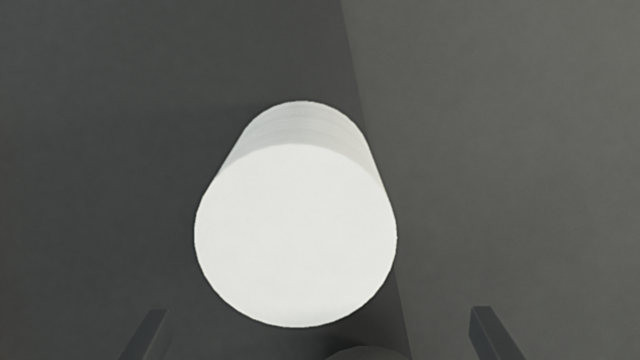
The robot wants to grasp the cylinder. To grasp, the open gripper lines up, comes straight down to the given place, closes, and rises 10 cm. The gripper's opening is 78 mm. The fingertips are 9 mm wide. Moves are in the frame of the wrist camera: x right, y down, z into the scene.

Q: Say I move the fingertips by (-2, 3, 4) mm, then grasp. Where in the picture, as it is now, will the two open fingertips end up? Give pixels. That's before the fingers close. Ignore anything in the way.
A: (169, 330) and (458, 327)

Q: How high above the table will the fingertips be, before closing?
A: 64 mm

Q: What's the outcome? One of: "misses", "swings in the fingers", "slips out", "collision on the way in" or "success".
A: misses
